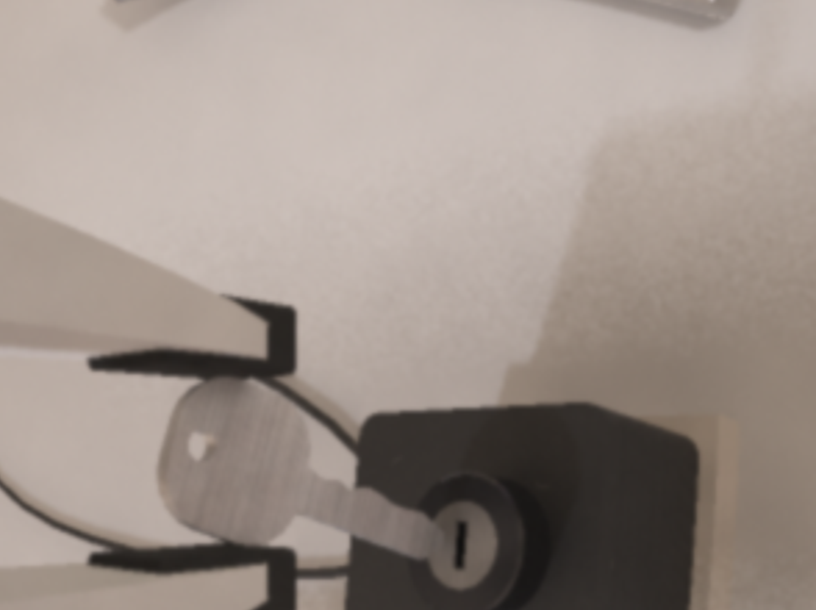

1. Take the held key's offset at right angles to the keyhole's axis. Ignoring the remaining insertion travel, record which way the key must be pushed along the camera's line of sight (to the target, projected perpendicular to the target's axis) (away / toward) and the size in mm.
Toward, 4 mm

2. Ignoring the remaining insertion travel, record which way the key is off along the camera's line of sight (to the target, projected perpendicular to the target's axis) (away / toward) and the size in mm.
Away, 4 mm

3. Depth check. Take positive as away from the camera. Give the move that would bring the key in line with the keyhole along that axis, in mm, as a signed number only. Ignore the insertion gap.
-4

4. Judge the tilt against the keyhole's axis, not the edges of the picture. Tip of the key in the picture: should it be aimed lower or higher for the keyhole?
higher

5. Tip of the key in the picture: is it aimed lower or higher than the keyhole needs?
lower

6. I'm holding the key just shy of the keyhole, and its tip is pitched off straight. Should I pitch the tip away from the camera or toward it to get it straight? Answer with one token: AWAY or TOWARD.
AWAY
